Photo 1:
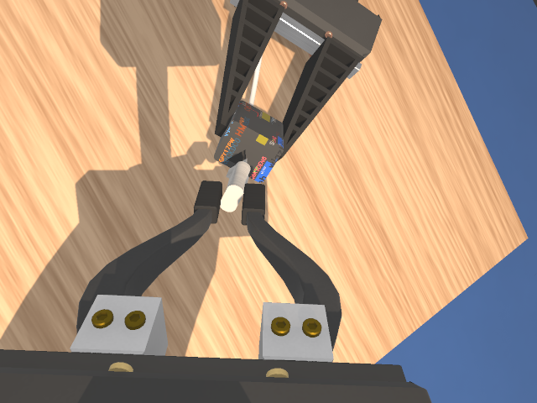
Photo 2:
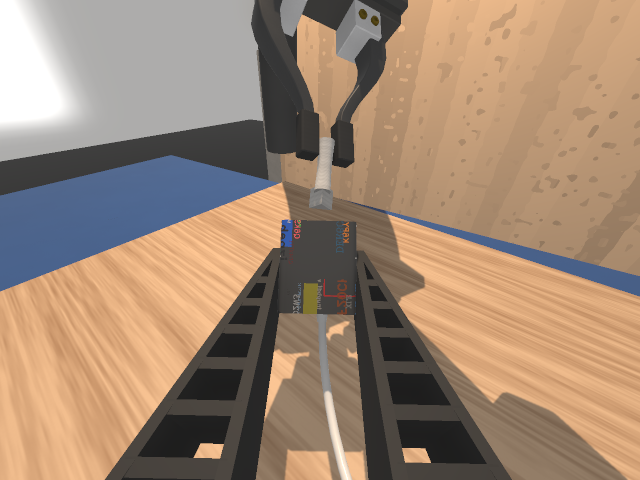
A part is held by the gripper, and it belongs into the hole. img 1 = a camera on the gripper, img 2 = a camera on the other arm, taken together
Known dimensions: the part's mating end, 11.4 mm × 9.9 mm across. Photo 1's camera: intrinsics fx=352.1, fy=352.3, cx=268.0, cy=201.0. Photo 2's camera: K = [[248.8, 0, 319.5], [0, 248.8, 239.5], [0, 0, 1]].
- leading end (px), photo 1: (241, 168)
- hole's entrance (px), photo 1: (239, 159)
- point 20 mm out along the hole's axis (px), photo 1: (235, 176)
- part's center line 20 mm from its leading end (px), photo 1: (235, 186)
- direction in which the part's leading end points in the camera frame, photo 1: [0.08, -0.50, 0.86]
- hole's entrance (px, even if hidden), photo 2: (324, 228)
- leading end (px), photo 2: (320, 207)
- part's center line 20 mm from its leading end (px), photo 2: (324, 168)
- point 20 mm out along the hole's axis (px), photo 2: (324, 188)
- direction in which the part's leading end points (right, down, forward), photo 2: [-0.09, 0.99, -0.13]
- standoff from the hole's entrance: 10 mm
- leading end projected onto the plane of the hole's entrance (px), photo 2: (320, 228)
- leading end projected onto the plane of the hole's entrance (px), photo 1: (243, 159)

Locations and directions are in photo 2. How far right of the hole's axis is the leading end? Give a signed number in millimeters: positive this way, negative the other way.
-2

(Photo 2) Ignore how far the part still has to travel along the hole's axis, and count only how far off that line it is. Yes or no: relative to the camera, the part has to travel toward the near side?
No

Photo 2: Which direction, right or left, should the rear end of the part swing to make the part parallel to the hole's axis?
left

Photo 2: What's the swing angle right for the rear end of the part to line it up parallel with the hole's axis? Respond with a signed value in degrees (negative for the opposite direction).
-3

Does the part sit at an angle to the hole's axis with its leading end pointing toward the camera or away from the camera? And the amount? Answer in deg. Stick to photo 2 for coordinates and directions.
0°

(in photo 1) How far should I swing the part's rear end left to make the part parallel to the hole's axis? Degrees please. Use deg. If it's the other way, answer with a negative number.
-3

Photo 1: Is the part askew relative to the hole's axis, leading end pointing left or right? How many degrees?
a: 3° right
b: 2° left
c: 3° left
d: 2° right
a
